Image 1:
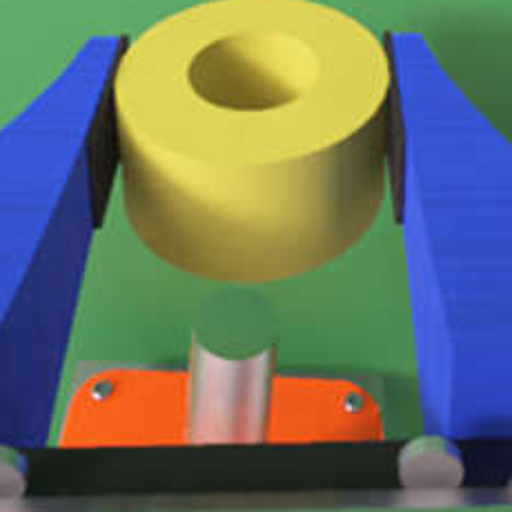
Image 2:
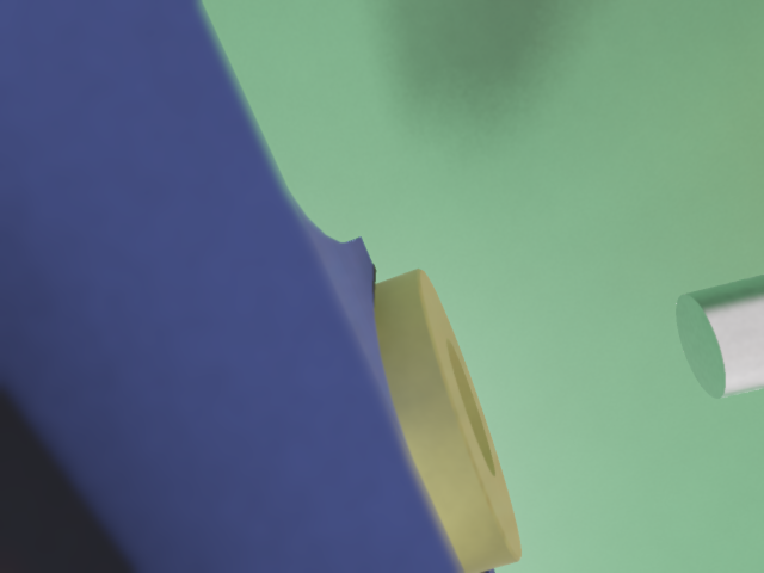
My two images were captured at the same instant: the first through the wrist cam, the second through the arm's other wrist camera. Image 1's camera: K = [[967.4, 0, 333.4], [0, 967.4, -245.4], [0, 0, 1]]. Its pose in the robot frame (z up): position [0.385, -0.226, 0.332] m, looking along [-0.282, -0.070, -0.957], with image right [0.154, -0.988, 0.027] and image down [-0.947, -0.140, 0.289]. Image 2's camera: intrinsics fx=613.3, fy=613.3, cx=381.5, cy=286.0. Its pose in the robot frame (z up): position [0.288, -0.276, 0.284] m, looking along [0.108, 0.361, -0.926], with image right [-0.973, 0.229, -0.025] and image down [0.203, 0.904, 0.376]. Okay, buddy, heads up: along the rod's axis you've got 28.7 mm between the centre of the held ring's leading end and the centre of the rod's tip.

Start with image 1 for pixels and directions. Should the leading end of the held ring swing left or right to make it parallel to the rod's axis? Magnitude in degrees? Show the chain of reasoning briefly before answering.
Leading end at (255, 178)
10 mm back along its center line: (254, 118)
If it were straight, that would be at (261, 117)
The difference has a component of 6.6 px left
At about 7.29 px/mm, that's 6.6 / 7.29 = 0.9 mm
Its tail end leans asin(0.9 / 10) = 5° that way, so its leading end points right
So: Left, 5°

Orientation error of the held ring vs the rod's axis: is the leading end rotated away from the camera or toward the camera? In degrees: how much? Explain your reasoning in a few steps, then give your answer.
If it were straight, the held ring would be seen about 50° from end-on
It's seen about 49° from end-on
Its tail end leans 50 - 49 = 1° toward the camera, so its leading end points away from the camera
So: Away, 1°

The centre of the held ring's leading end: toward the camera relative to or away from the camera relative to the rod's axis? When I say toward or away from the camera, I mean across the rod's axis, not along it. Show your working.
Image 1: leading end at (255, 178), rod at (236, 322)
Image 2: leading end at (470, 405), rod at (699, 345)
Let g be the gap along the axis, d the offset away from image 1's camera, and s the offset to the right in image 1
s ≈ 1.0 mm
In image 1 it looks 17.5 mm out along the axis: 0.68 g + 0.73 d = 17.5
In image 2 it looks 26.5 mm out along the axis: 0.95 g + 0.25 d - 0.17 s = 26.5
Solving: g = 28.8 mm, d = -2.9 mm
So: Toward

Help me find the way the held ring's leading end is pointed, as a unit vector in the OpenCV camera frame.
[-0.01, 0.95, 0.30]

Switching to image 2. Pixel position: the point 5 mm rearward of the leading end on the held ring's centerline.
(432, 417)

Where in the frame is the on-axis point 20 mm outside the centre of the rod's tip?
(537, 384)

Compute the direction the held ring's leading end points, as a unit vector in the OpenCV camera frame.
[0.93, -0.34, -0.15]

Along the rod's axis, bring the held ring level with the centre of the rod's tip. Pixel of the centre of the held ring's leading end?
(708, 349)

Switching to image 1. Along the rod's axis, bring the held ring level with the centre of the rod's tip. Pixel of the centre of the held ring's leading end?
(241, 338)

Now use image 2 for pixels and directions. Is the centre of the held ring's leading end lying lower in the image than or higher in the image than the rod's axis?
Lower

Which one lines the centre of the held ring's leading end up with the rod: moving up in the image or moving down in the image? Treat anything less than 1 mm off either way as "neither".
neither
